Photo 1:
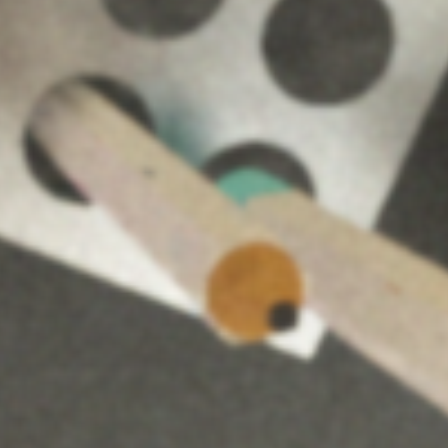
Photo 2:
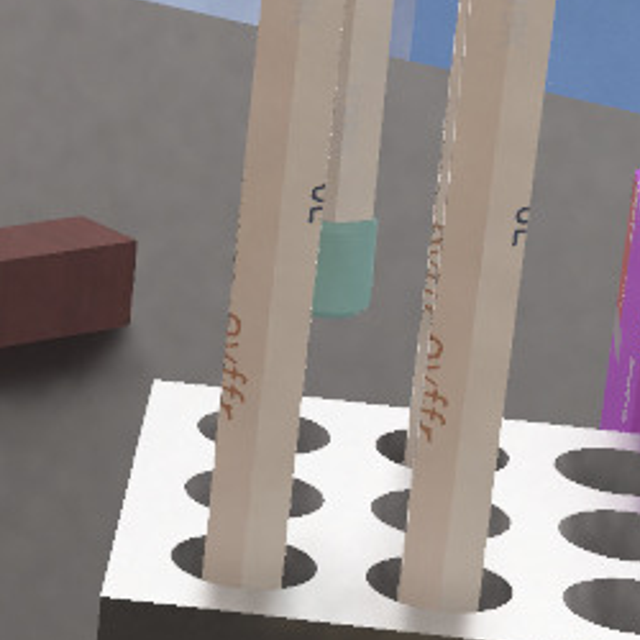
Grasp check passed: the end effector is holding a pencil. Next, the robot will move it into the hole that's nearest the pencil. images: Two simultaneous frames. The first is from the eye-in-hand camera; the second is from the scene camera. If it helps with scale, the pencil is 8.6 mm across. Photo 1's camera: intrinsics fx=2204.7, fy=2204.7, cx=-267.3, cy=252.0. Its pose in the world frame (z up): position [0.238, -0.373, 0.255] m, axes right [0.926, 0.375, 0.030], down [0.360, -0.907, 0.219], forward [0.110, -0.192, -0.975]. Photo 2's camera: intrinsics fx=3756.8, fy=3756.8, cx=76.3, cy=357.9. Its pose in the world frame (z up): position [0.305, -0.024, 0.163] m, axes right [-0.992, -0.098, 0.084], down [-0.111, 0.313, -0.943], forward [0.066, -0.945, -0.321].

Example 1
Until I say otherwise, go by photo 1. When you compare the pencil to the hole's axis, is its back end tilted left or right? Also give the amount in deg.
right, 2 deg

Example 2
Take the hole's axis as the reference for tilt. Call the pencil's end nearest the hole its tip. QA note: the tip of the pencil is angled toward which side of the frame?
Left

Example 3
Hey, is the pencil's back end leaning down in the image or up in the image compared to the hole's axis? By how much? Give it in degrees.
up, 1 deg

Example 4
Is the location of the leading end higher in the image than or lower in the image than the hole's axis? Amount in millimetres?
higher, 2.2 mm

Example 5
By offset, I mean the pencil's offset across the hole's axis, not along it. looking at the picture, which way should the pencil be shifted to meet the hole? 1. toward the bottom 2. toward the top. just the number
1

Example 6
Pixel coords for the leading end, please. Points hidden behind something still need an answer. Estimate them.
[243, 213]

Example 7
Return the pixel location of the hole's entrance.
[251, 206]

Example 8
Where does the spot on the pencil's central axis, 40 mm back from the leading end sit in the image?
[387, 303]

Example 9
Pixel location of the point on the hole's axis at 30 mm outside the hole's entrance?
[337, 272]

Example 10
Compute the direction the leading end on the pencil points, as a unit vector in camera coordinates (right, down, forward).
[-0.06, -0.20, 0.98]

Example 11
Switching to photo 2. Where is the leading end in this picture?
[327, 307]

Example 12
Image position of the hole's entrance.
[263, 431]

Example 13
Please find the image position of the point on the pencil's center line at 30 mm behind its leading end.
[353, 25]

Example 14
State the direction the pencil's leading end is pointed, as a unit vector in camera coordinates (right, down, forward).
[-0.06, 0.93, 0.35]

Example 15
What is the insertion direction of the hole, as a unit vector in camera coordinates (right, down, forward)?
[-0.08, 0.94, 0.32]

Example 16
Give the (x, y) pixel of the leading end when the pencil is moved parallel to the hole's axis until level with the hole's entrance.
[312, 437]

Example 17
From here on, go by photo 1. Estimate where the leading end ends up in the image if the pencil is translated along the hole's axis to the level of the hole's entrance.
[208, 185]
